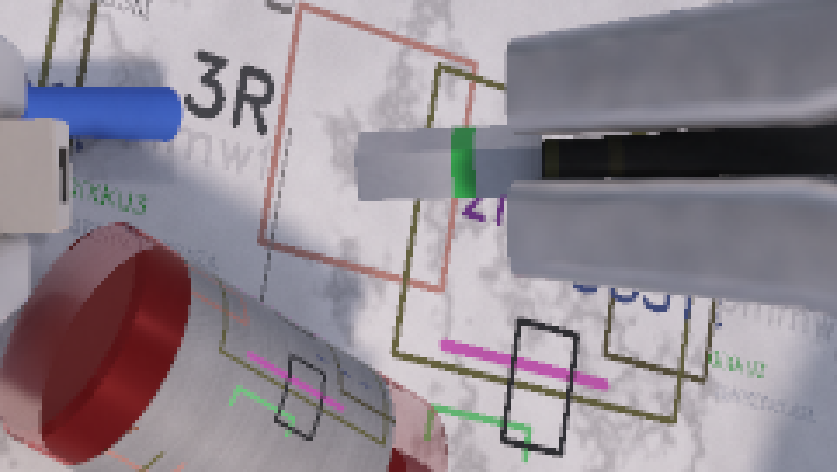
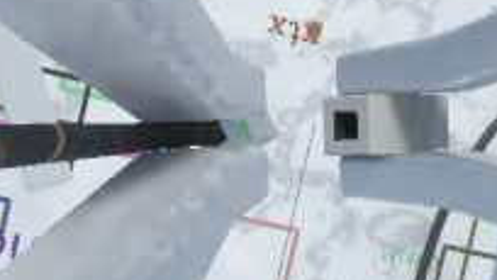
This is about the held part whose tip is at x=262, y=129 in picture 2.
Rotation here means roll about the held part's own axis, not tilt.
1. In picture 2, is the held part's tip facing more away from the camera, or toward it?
Away

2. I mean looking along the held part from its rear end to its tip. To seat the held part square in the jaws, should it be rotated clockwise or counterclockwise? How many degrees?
Clockwise, 26.7°
